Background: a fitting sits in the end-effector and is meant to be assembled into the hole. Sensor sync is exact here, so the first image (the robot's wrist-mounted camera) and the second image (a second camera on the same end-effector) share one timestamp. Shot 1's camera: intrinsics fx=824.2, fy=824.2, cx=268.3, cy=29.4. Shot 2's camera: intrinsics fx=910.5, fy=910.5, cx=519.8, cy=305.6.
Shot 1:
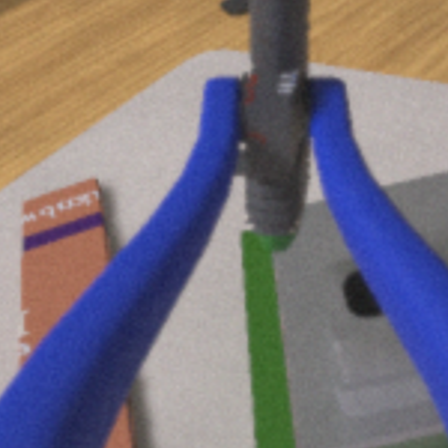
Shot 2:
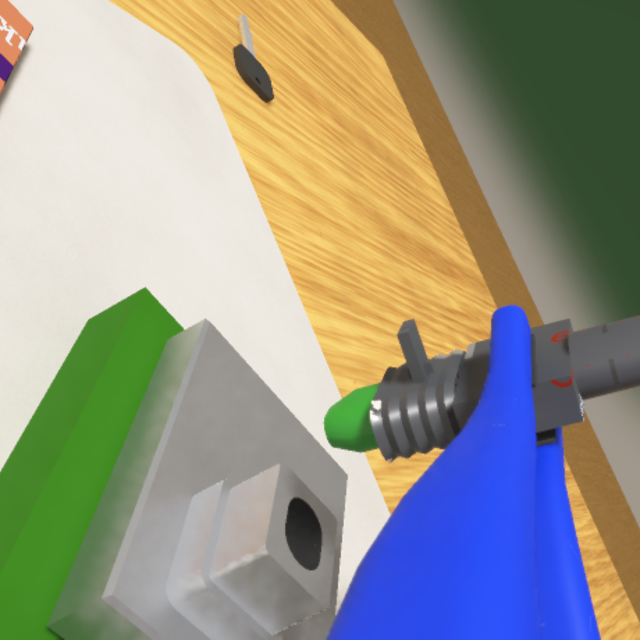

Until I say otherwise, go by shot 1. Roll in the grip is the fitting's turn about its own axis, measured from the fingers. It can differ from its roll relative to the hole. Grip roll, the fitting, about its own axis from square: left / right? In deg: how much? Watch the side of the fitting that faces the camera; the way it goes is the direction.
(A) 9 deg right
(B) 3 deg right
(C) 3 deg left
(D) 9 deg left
D
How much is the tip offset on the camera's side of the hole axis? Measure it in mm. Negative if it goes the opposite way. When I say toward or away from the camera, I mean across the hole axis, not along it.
-3
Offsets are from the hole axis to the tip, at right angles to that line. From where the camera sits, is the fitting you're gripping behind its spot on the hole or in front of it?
Behind
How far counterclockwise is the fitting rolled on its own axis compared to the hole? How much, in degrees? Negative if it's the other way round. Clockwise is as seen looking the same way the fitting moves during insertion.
-14
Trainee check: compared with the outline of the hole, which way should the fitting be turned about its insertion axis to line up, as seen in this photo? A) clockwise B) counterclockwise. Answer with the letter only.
B
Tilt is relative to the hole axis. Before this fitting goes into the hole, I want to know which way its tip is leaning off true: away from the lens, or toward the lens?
Away from the lens
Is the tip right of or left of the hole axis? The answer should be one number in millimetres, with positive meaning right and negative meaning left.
-15
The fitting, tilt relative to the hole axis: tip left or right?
left
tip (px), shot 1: (278, 237)
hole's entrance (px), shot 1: (368, 291)
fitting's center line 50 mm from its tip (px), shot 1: (279, 13)
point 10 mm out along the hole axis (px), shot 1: (360, 253)
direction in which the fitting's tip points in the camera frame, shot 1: [0.00, 0.88, 0.47]
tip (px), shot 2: (333, 426)
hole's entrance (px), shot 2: (304, 533)
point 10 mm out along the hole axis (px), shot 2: (351, 509)
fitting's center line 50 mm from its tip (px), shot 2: (622, 354)
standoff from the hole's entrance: 16 mm
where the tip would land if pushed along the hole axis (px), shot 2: (253, 468)
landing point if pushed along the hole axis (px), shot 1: (295, 299)
